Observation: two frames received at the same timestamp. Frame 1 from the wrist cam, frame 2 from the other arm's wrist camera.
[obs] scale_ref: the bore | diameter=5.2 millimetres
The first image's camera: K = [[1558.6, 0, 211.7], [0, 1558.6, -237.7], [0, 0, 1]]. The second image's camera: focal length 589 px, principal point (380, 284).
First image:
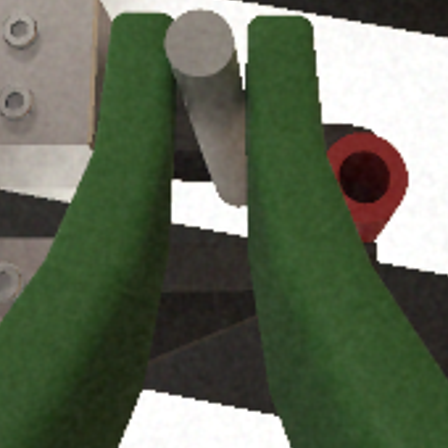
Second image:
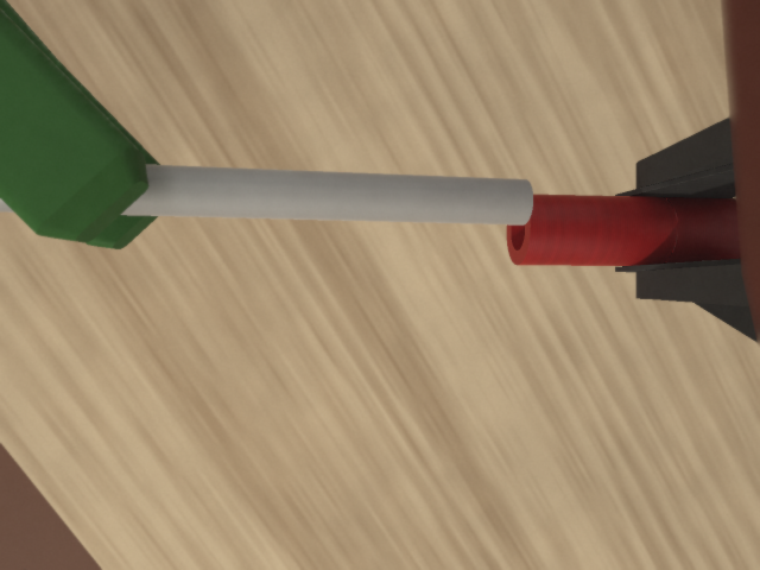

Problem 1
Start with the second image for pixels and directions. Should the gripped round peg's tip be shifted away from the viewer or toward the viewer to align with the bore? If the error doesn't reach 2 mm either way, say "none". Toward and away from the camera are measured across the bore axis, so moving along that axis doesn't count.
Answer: Away
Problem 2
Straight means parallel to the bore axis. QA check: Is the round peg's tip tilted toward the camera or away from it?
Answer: The tip is tilted 4° away from the camera.
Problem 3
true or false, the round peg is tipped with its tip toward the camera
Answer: false
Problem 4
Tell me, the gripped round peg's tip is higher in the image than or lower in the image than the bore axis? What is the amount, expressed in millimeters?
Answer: Higher, 3.1 mm
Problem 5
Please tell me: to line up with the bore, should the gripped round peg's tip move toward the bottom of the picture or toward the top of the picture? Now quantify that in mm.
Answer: Down, 3.1 mm
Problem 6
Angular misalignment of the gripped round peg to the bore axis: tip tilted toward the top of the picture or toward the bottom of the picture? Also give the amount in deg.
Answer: Down, 1 degree
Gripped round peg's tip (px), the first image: (238, 183)
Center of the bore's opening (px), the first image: (364, 177)
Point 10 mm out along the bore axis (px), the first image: (374, 157)
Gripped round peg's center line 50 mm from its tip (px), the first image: (203, 54)
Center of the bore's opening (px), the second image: (517, 229)
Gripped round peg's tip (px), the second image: (523, 202)
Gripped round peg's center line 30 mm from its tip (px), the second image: (222, 192)
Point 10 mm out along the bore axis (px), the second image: (439, 228)
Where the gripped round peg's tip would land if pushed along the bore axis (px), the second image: (559, 203)
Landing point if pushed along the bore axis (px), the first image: (238, 190)
